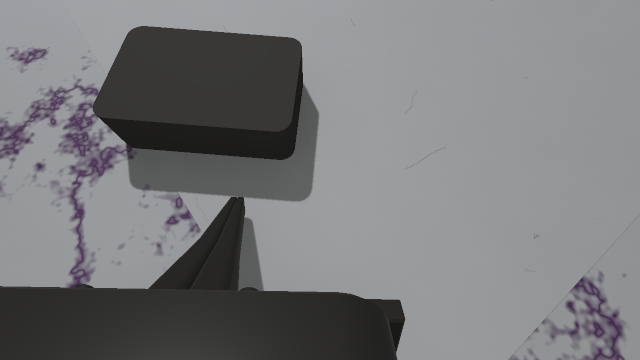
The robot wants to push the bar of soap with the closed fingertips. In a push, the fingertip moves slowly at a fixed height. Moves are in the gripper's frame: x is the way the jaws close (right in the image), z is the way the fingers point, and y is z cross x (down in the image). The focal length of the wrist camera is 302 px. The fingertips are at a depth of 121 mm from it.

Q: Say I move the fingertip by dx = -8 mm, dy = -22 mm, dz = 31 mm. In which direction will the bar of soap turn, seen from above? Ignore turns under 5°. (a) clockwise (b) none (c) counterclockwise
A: c

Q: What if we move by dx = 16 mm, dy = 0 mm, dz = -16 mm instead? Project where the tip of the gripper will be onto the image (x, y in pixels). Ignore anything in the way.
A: [272, 229]
